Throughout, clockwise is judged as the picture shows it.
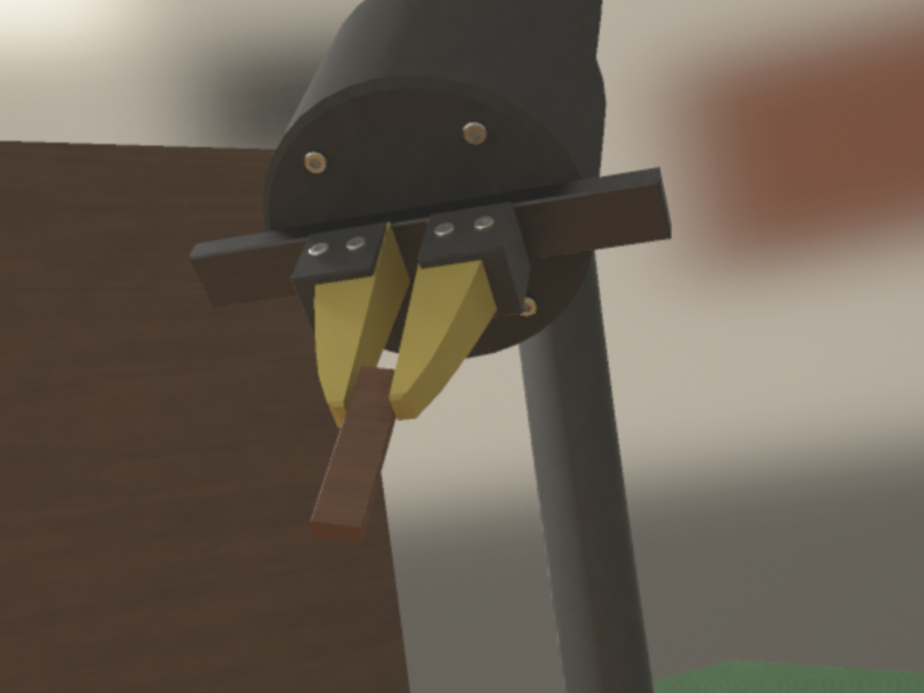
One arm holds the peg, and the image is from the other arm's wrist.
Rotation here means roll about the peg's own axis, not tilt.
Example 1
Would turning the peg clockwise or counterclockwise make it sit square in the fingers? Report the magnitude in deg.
Counterclockwise, 16 degrees

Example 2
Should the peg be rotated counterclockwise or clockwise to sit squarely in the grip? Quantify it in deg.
Counterclockwise, 16 degrees
